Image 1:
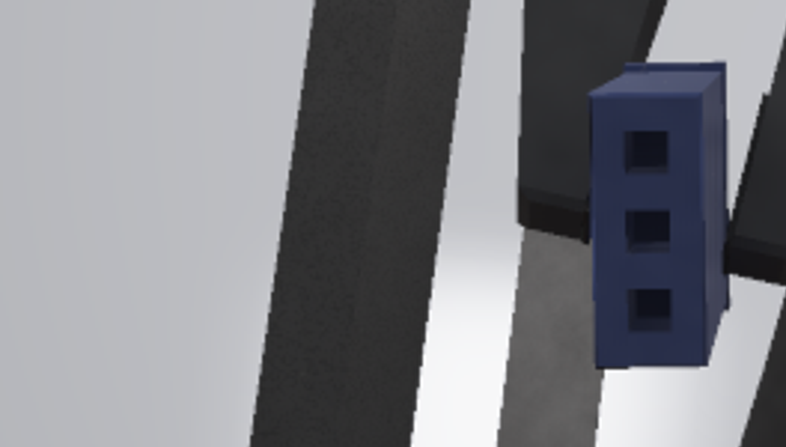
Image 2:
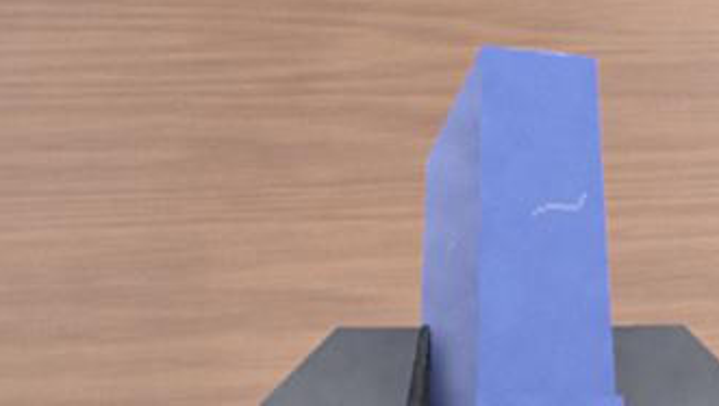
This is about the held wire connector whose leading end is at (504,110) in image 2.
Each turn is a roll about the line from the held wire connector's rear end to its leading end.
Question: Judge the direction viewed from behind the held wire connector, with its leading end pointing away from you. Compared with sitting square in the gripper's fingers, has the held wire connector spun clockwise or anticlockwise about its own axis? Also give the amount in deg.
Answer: clockwise, 14 deg
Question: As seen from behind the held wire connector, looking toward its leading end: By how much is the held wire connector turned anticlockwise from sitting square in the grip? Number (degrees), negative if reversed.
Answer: -14
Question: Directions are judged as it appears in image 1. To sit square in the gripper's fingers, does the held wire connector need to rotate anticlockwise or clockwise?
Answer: clockwise
